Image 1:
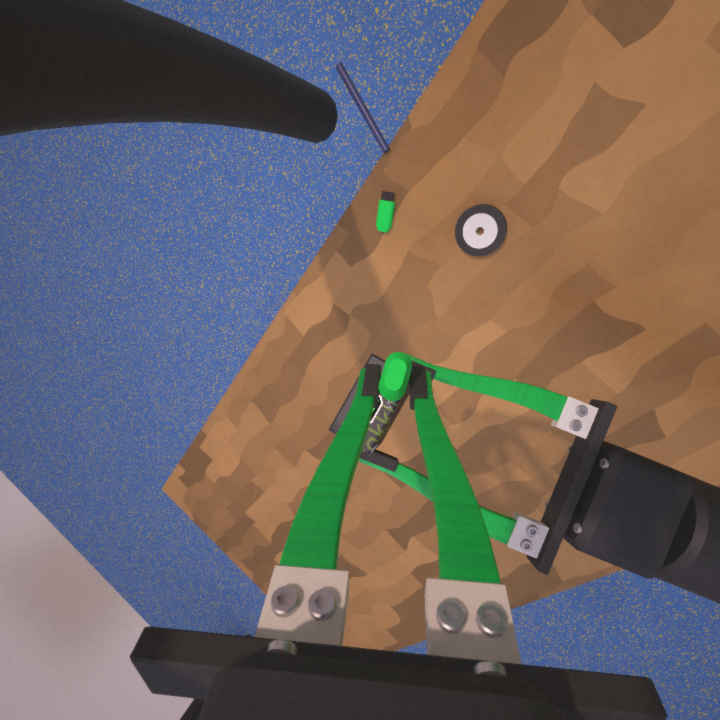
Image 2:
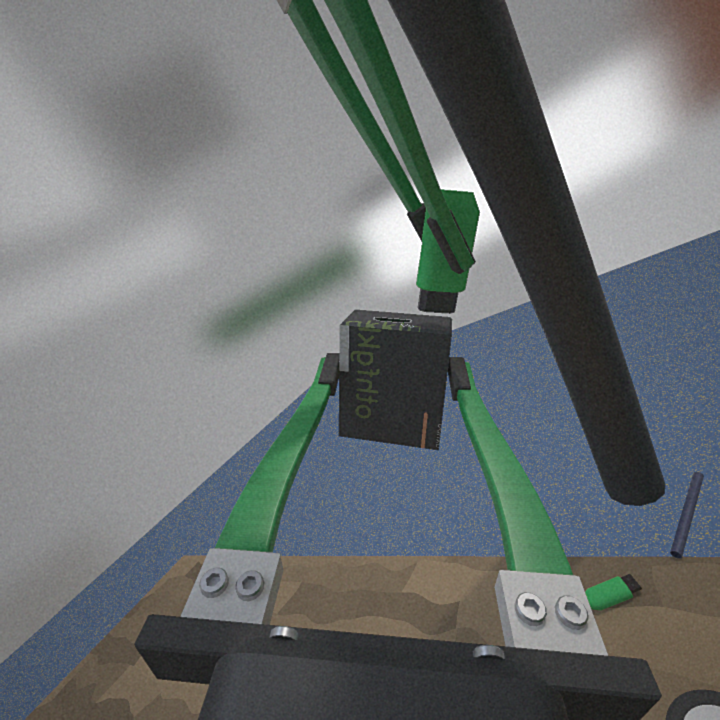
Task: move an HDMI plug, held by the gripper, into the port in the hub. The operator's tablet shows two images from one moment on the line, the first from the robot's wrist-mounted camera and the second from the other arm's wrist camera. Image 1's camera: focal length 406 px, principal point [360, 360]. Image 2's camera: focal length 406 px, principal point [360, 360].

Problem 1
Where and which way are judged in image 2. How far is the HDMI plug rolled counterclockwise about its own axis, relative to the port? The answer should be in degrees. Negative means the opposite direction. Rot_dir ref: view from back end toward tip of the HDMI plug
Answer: 14

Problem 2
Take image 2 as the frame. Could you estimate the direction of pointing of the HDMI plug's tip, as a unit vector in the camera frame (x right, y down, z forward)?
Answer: [-0.08, 0.90, 0.43]

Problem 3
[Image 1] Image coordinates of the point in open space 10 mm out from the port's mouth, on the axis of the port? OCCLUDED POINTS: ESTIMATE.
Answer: [368, 410]

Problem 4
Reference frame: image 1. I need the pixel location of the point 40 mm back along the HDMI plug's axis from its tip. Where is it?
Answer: [395, 375]

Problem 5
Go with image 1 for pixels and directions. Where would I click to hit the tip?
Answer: [395, 381]

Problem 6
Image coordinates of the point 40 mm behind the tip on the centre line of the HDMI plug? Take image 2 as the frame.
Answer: [455, 198]

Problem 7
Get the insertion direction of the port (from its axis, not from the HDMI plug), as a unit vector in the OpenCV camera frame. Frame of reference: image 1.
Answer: [0.17, 0.09, 0.98]

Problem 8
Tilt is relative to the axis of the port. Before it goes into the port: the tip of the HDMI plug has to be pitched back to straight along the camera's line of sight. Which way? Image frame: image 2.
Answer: Toward the lens

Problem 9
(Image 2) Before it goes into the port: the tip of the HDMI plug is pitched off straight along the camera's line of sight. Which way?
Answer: Away from the lens

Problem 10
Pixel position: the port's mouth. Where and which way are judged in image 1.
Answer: [371, 409]

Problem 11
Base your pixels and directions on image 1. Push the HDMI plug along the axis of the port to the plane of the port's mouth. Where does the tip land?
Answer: [396, 382]

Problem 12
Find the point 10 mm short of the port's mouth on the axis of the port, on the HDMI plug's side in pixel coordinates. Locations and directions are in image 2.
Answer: [393, 295]

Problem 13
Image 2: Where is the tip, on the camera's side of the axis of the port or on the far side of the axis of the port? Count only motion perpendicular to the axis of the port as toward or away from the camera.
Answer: Camera's side

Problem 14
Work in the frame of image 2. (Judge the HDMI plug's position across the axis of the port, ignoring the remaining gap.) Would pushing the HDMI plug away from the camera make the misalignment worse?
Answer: No

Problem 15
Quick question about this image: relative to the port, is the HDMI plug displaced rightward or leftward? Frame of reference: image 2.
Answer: It's displaced rightward.

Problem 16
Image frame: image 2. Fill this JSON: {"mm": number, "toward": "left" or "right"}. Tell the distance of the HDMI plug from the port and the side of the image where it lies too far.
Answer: {"mm": 16.9, "toward": "right"}

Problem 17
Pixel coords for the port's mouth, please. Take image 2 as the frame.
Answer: [392, 320]

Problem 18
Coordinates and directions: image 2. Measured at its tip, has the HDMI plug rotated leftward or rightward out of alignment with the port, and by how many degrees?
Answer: Leftward, 3°

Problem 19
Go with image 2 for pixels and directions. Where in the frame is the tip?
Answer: [436, 311]

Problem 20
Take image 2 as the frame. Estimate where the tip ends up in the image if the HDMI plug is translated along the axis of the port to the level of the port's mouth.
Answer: [435, 326]

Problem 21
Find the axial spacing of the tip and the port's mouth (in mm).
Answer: 6.0 mm

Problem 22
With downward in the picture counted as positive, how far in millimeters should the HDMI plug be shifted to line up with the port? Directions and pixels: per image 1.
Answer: +13.1 mm

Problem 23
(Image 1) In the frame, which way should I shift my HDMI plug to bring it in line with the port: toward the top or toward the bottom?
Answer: bottom
